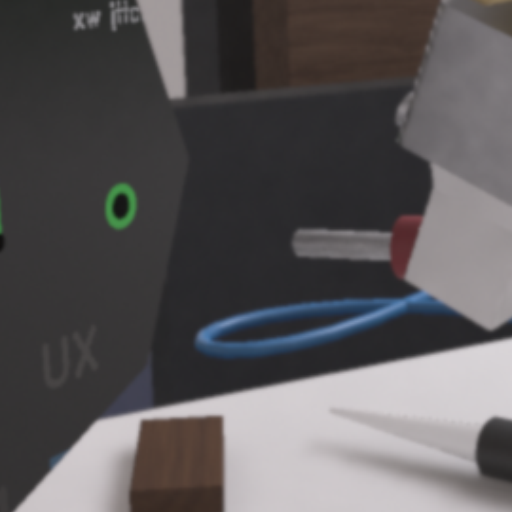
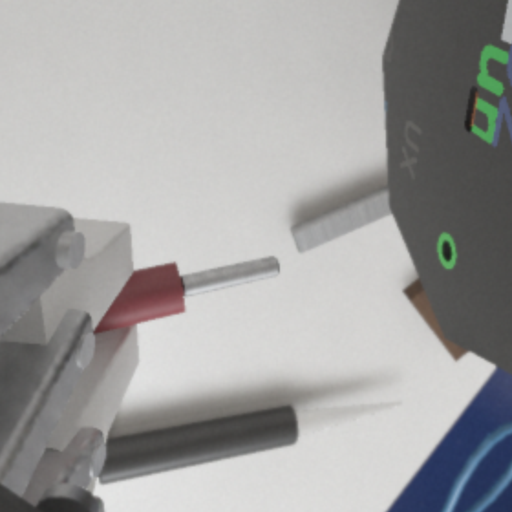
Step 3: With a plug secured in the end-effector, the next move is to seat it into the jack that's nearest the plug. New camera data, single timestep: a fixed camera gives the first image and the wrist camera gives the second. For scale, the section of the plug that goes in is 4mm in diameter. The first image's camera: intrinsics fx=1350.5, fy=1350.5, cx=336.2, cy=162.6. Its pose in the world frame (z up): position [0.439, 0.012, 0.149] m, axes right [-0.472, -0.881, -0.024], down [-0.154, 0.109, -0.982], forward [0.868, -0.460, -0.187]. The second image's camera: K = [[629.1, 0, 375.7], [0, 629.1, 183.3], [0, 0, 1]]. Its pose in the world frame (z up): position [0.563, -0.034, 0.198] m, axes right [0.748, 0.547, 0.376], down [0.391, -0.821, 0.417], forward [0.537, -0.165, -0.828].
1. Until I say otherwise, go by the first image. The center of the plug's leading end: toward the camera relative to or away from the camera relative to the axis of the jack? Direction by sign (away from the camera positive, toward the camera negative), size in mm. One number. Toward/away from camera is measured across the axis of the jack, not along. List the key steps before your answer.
The first image: tip at [296, 242], jack at [120, 206]
The second image: tip at [277, 265], jack at [446, 250]
Let g be the gap along the axis, d the offset away from the first image's camera, and s the offset downward in the first image
s ≈ 2.2 mm
In the first image it looks 27.1 mm out along the axis: 0.76 g + 0.65 d = 27.1
In the second image it looks -1.3 mm across the axis (down is positive): 0.64 d - 0.77 s = -1.3
Solving: g = 35.1 mm, d = 0.6 mm
=> 0.6
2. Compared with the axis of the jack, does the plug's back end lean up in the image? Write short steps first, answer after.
Tip at [296, 242]
10 mm back along its center line: [354, 245]
If it were straight, that would be at [352, 250]
The difference has a component of 5.2 px up in the image
At about 6.71 px/mm, that's 5.2 / 6.71 = 0.8 mm
Its back end leans asin(0.8 / 10) = 5° that way, so its tip points down in the image
=> yes
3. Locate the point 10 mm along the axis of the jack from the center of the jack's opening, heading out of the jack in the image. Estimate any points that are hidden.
[167, 212]
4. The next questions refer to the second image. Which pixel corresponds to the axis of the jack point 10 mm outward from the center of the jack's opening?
[403, 256]
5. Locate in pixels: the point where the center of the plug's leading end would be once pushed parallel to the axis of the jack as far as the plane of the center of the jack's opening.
[441, 245]
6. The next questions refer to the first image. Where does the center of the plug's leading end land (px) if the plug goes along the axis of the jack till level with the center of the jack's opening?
[121, 219]
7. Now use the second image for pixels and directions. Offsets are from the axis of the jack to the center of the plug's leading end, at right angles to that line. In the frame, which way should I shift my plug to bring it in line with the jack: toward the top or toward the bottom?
bottom
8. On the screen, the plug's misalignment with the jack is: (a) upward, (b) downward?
(a) upward
